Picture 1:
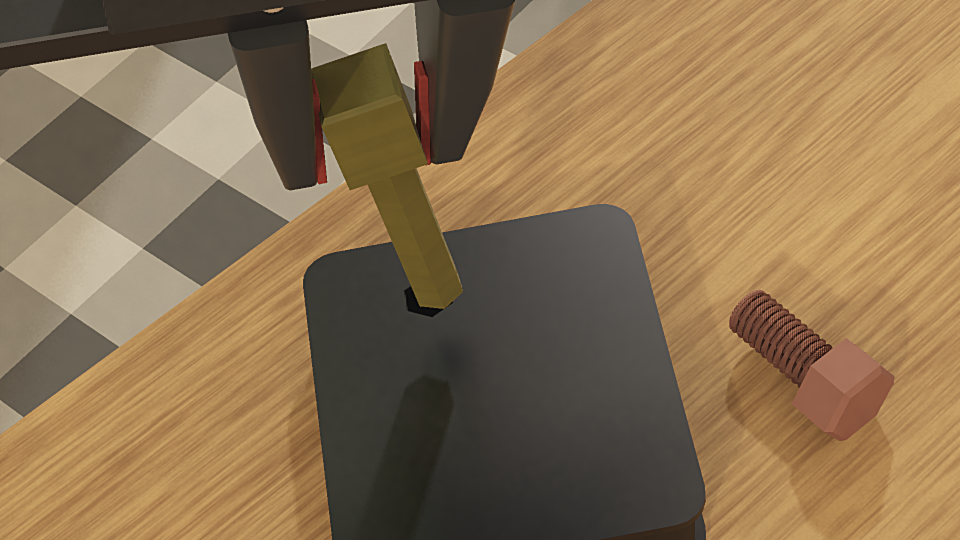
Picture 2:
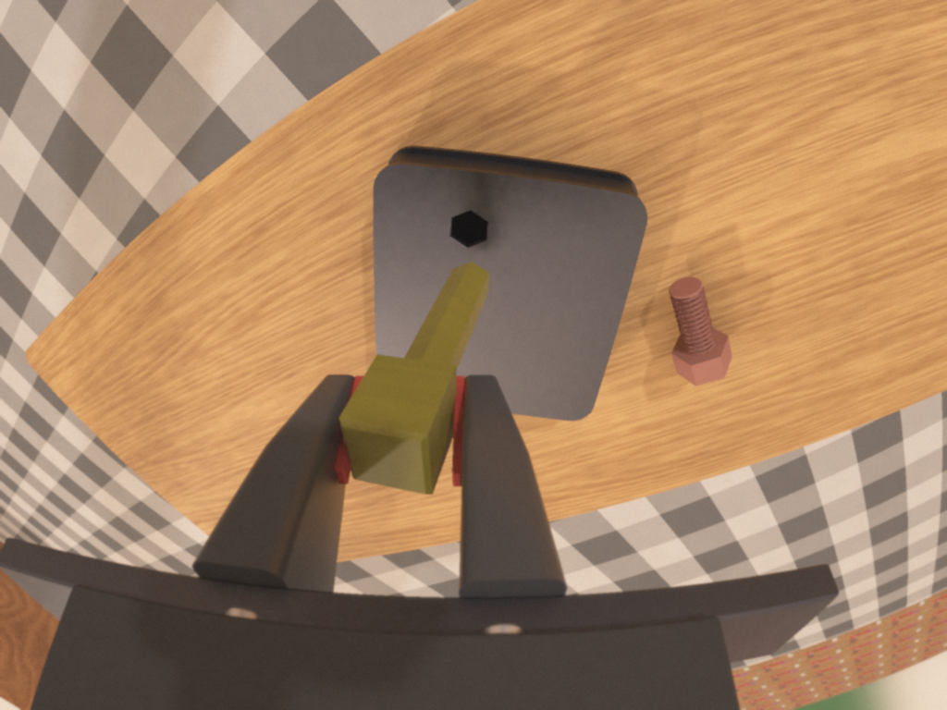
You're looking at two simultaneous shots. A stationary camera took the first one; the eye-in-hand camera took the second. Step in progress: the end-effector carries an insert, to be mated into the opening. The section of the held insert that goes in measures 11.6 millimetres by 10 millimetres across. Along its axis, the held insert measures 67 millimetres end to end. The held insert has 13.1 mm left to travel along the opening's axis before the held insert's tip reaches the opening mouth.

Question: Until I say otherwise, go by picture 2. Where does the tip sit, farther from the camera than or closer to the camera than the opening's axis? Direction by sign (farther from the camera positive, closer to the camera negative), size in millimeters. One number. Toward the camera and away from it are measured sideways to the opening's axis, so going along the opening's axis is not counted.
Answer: 8
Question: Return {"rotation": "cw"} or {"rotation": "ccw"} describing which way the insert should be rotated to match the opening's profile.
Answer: {"rotation": "cw"}
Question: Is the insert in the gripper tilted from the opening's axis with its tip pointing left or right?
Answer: Right
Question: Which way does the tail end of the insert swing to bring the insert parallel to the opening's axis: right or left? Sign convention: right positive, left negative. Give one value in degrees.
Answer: 7
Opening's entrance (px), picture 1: [428, 295]
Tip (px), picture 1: [438, 289]
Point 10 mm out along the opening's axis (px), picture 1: [422, 268]
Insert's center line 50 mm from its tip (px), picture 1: [377, 140]
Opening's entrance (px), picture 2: [468, 229]
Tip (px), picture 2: [471, 280]
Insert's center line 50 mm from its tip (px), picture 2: [414, 399]
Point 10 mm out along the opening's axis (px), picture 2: [464, 245]
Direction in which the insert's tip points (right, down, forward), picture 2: [0.22, -0.59, 0.78]
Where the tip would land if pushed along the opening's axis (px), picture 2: [475, 257]
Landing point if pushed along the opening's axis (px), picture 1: [445, 324]
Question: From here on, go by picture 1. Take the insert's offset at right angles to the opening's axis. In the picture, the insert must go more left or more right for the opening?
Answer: More left
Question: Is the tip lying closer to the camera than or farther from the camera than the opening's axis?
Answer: Closer
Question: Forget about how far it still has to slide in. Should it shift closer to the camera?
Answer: No
